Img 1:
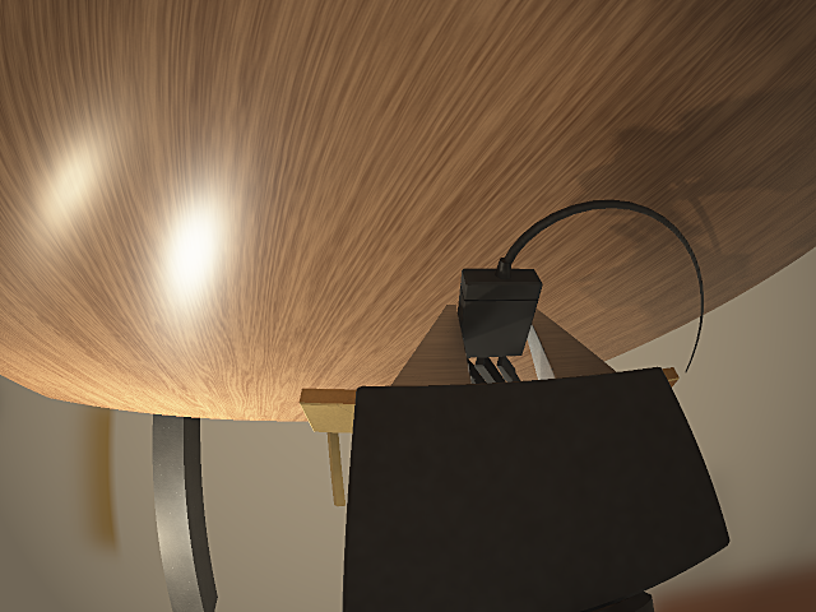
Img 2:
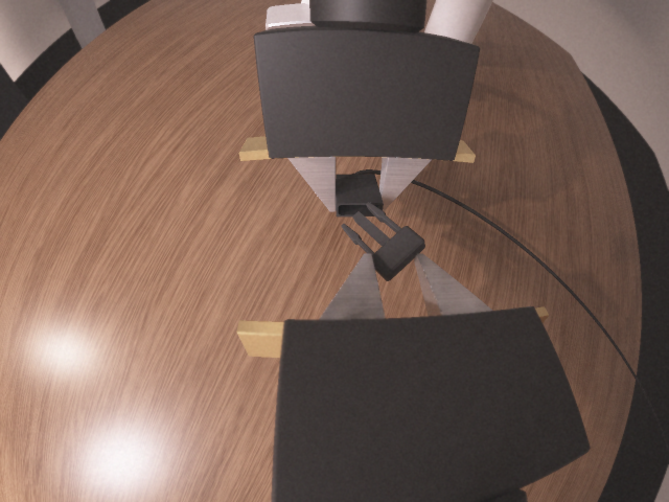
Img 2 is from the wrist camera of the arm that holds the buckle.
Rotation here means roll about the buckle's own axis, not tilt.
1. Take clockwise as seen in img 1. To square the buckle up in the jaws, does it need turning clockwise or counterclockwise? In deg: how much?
27° counterclockwise
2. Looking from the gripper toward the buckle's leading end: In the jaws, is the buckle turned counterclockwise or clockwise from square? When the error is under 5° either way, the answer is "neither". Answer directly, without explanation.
Counterclockwise
